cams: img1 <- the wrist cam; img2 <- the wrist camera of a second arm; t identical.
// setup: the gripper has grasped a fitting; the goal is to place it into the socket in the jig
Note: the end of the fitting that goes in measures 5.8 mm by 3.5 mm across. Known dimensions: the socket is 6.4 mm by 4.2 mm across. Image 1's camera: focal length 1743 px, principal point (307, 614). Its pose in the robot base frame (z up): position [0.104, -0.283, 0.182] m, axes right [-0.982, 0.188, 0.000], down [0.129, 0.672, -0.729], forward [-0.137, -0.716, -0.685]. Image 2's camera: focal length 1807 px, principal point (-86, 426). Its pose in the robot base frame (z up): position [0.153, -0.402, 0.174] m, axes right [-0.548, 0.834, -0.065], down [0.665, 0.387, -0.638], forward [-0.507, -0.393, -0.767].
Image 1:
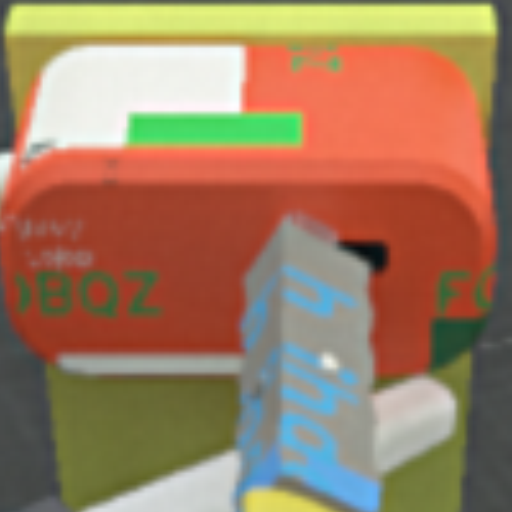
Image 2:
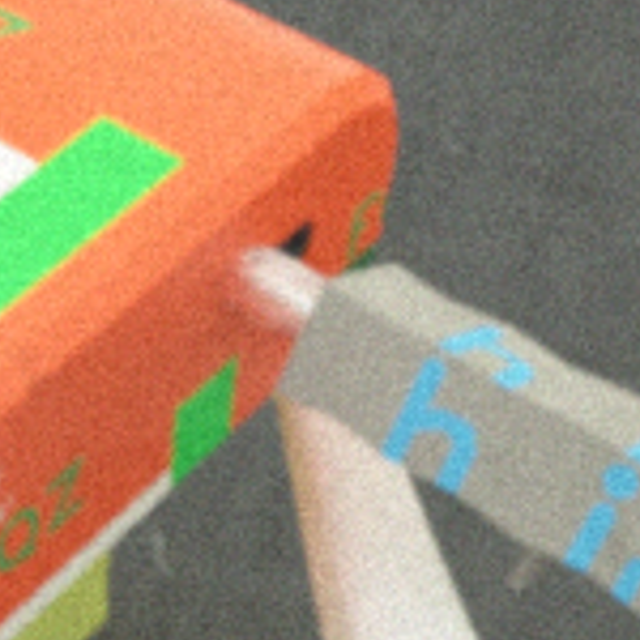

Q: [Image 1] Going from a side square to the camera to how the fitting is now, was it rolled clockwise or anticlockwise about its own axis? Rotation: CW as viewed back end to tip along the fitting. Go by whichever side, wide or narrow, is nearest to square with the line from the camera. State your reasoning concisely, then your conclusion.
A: Across its tip, its midline runs from (281, 219) to (331, 245)
Square to the camera, that would run from (277, 232) to (335, 232)
So it's rolled about 31° clockwise
Answer: clockwise
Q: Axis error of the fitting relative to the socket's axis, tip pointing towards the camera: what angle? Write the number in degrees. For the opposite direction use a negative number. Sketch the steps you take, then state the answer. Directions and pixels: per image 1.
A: If it were straight, the fitting would be seen about 31° from end-on
It's seen about 31° from end-on
Its back end leans 31 - 31 = 0°
Answer: 0
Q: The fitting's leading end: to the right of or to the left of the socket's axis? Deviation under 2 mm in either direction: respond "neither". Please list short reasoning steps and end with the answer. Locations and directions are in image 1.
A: Tip at (306, 232), socket at (358, 257)
Gap along the axis ≈ 0.1 mm
Pushed straight in, it lands at (306, 232)
Its miss has a component of 50.9 px to the left
Scale that way ≈ 9.88 px/mm
Offset = 50.9 / 9.88 = 5.2 mm
Answer: left
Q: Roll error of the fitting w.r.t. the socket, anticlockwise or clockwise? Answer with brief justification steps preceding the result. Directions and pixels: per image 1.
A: Across its tip, its midline runs from (281, 219) to (331, 245)
Matched to the socket, that would run from (277, 232) to (335, 232)
So it's rolled about 31° clockwise
Answer: clockwise
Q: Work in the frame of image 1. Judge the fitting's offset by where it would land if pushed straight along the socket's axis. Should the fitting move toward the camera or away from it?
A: away
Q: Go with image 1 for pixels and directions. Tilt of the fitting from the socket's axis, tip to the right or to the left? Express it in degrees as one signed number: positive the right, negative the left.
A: 0
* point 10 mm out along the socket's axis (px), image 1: (360, 312)
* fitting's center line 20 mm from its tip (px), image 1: (306, 346)
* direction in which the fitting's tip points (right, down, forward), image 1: [0.00, -0.68, 0.73]
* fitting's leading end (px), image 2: (240, 271)
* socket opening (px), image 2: (283, 258)
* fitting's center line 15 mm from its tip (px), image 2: (439, 386)
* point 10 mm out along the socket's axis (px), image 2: (410, 330)
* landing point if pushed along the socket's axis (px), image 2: (238, 270)
